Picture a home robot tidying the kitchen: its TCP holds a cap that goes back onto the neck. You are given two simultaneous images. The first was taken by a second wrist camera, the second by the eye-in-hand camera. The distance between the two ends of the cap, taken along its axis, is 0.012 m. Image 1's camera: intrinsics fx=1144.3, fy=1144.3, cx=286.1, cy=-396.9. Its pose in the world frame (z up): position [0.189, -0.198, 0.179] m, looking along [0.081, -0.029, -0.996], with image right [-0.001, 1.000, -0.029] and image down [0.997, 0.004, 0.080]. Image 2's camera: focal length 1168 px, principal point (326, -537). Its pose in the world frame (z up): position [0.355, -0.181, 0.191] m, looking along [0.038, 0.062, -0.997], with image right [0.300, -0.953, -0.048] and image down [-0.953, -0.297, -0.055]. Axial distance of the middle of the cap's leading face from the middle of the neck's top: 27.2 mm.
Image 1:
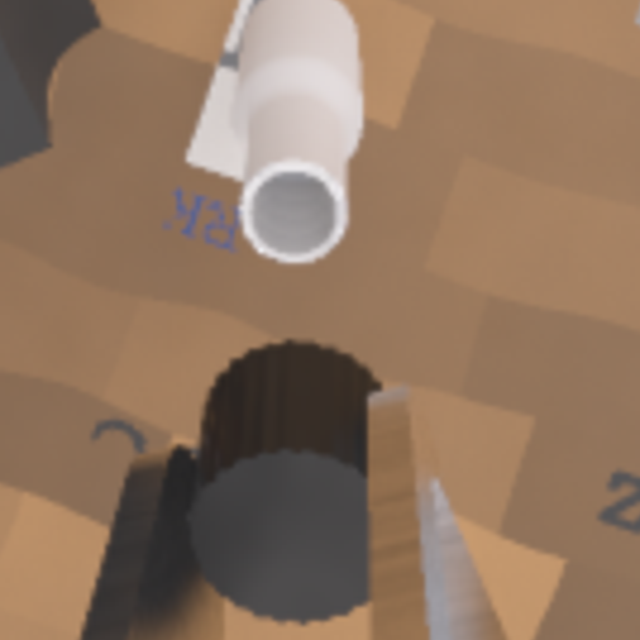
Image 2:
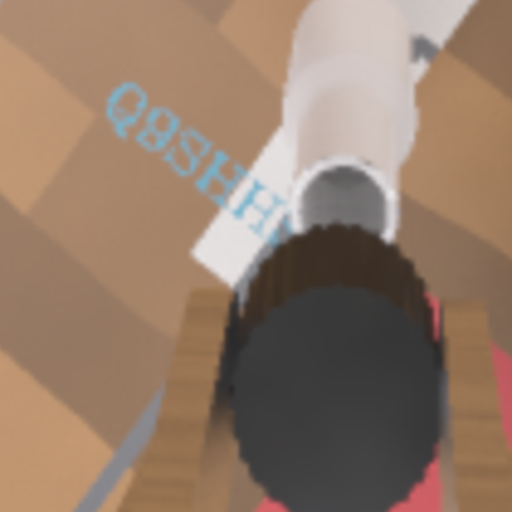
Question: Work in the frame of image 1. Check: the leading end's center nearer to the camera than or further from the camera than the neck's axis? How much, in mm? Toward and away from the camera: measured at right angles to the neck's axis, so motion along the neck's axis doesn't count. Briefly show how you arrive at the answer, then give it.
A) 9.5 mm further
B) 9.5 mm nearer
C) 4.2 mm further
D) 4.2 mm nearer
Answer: Image 1: leading end at (298, 421), neck at (293, 213)
Image 2: leading end at (336, 328), neck at (343, 212)
Let g be the gap along the axis, d the offset away from image 1's camera, and s the offset to the right in image 1
s ≈ 1.2 mm
In image 1 it looks 18.2 mm out along the axis: 0.54 g + 0.84 d - 0.01 s = 18.2
In image 2 it looks 9.6 mm out along the axis: 0.49 g - 0.84 d - 0.23 s = 9.6
Solving: g = 27.3 mm, d = 4.2 mm
So: C
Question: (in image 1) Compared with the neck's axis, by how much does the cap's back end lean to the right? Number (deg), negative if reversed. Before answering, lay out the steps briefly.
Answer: Leading end at (298, 421)
10 mm back along its center line: (294, 520)
If it were straight, that would be at (296, 508)
The difference has a component of 0.8 px to the left
At about 11.02 px/mm, that's 0.8 / 11.02 = 0.1 mm
Its back end leans asin(0.1 / 10) = 1° that way, so its leading end points to the right
So: -1
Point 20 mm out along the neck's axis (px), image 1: (289, 329)
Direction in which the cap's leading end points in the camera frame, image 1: [0.04, -0.20, 0.98]
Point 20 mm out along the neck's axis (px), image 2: (337, 325)
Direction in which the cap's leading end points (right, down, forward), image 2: [0.00, 0.16, 0.99]
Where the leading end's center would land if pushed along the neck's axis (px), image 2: (345, 174)
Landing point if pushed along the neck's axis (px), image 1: (302, 246)
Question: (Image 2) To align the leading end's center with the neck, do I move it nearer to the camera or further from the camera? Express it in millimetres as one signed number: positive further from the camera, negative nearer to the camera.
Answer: +4.4
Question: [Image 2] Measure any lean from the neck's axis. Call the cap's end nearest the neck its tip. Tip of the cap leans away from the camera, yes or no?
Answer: Yes
